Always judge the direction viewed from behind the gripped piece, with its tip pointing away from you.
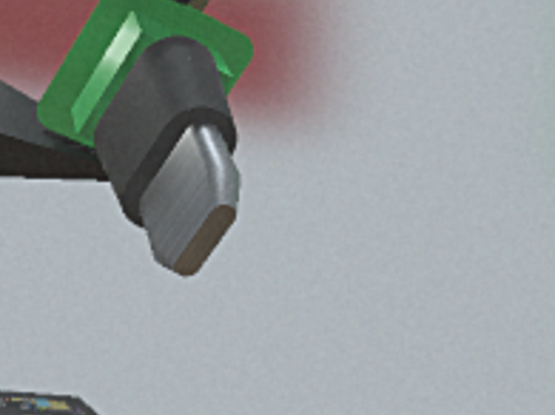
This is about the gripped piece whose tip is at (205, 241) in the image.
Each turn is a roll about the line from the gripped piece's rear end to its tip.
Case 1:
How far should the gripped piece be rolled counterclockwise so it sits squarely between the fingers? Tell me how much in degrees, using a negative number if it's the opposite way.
-17
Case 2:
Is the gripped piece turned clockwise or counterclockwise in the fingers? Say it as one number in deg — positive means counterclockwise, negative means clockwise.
17
